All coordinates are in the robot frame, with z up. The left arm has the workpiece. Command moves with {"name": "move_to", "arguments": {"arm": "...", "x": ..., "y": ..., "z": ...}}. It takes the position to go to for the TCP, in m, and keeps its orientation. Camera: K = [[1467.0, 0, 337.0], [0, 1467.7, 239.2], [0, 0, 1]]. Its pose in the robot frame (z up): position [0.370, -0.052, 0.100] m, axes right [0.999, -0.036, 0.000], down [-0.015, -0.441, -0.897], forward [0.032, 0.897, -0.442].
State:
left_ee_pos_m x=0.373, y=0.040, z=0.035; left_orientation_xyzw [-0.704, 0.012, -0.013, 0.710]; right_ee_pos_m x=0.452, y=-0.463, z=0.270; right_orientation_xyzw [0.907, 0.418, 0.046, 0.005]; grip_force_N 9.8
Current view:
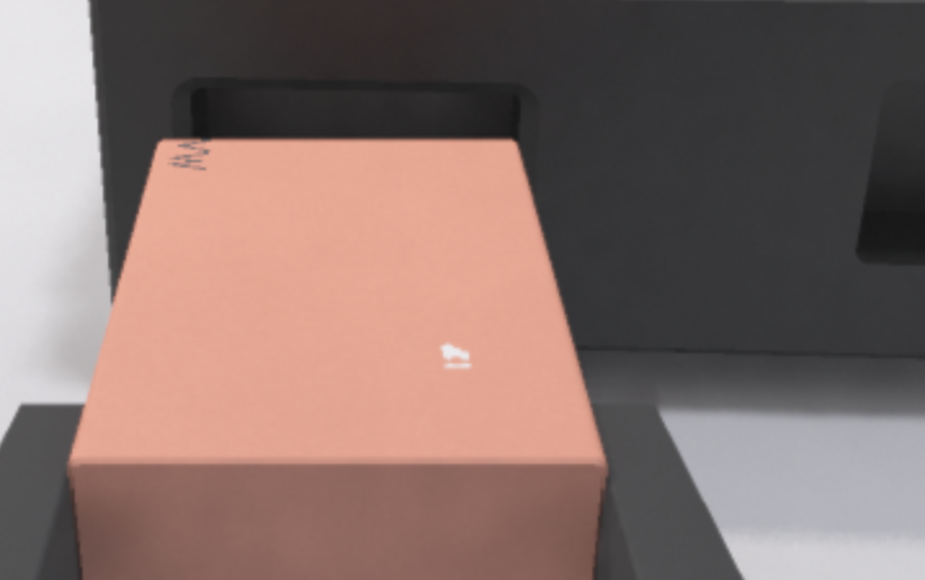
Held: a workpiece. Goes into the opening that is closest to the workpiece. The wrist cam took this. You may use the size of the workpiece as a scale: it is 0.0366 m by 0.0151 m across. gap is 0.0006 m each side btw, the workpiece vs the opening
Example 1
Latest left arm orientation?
[-0.704, 0.012, -0.013, 0.710]

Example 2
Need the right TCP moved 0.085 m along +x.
{"name": "move_to", "arguments": {"arm": "right", "x": 0.537, "y": -0.463, "z": 0.270}}

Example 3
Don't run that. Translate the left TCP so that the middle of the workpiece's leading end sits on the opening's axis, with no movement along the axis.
{"name": "move_to", "arguments": {"arm": "left", "x": 0.374, "y": 0.040, "z": 0.032}}
